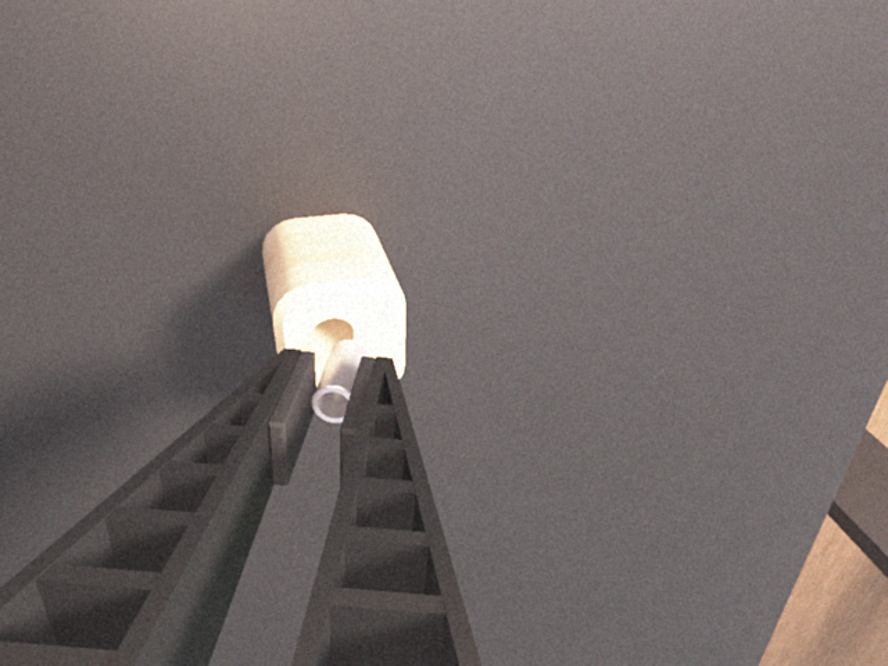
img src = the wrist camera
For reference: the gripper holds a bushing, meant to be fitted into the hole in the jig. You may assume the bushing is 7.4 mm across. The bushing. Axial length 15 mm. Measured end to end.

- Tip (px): (349,357)
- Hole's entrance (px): (332,336)
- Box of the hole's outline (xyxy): [310, 317, 354, 353]
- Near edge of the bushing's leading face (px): (345,339)
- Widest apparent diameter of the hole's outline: 45 px
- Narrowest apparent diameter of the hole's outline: 35 px
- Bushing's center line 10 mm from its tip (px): (339,387)
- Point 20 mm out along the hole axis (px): (351,406)
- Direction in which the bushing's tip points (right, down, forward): [0.03, -0.48, 0.88]
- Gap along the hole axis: 8 mm
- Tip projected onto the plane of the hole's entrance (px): (342,331)
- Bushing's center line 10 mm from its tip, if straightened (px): (360,393)

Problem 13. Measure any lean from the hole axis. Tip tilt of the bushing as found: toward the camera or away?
As found, the tip is tilted 12° away from the camera.

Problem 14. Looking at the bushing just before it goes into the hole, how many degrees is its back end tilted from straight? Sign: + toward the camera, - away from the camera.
+12°
